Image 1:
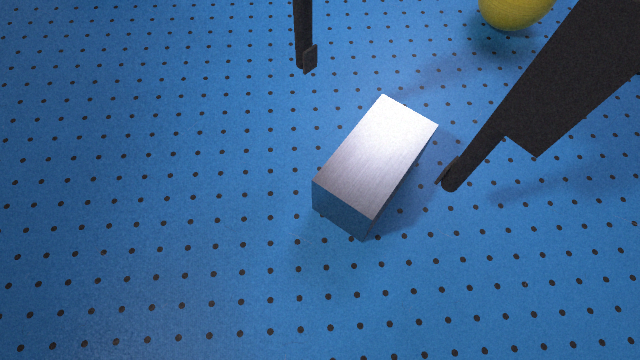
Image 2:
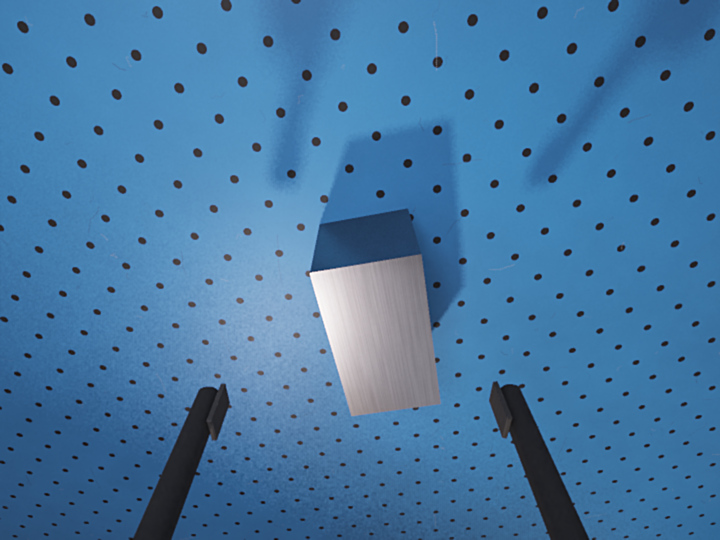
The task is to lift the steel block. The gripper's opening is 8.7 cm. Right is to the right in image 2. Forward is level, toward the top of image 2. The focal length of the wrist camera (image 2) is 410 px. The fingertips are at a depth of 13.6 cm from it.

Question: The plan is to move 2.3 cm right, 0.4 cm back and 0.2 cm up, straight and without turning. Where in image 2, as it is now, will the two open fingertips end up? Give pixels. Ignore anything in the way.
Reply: [297, 406] and [558, 404]

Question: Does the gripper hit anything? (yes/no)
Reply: no
